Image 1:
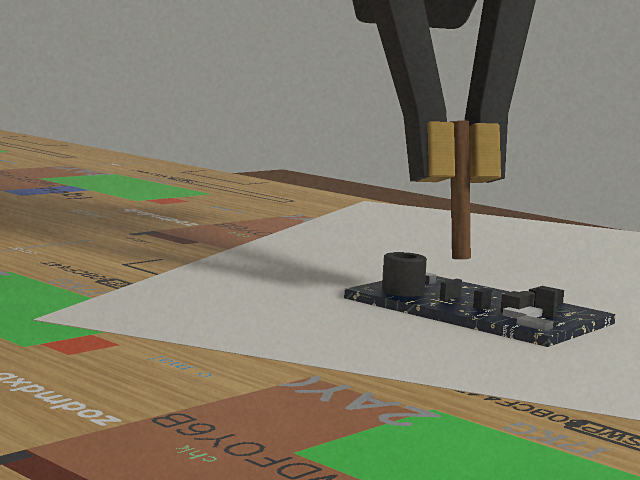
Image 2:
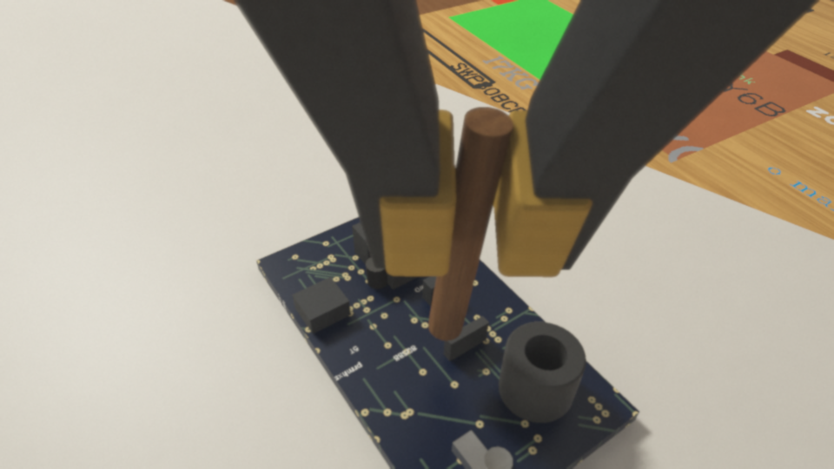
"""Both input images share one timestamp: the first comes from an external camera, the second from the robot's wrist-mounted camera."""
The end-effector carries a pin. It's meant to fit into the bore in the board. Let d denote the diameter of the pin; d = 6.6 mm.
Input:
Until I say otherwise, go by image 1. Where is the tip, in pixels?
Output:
(461, 258)
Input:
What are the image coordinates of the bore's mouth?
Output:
(405, 256)
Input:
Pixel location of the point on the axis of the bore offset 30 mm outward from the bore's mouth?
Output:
(411, 171)
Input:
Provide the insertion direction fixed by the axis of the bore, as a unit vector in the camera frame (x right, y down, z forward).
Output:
[-0.06, 0.98, 0.18]
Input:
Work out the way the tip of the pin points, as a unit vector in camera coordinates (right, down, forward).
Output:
[0.03, 0.99, 0.16]
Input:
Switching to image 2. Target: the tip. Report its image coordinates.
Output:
(445, 326)
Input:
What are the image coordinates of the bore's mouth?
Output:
(545, 352)
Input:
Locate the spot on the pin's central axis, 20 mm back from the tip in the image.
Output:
(459, 258)
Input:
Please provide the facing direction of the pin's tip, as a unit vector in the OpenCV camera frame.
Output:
[-0.09, 0.67, 0.73]
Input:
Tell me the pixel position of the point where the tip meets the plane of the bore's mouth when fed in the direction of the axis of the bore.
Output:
(445, 327)
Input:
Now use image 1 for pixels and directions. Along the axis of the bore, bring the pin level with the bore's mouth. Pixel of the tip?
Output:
(461, 259)
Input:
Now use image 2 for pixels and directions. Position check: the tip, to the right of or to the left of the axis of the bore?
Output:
Left
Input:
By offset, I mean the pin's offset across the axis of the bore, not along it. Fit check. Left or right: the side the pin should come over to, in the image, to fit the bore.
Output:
Right
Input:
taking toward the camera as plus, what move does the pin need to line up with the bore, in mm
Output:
+1.2 mm
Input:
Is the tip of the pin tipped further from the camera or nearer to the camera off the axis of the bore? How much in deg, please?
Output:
2 degrees further
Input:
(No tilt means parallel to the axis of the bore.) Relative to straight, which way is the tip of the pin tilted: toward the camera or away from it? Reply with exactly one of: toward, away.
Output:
away
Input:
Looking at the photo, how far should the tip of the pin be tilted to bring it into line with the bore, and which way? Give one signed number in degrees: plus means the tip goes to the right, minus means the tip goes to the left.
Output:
5°
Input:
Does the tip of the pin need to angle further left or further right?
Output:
Further right
